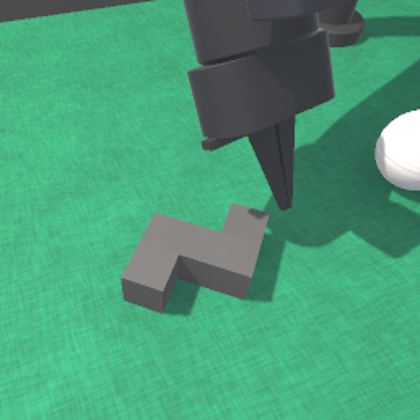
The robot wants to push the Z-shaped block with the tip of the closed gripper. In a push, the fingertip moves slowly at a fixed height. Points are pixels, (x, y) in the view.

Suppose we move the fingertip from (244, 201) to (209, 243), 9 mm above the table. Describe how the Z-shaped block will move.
It slides along with almost no turn.
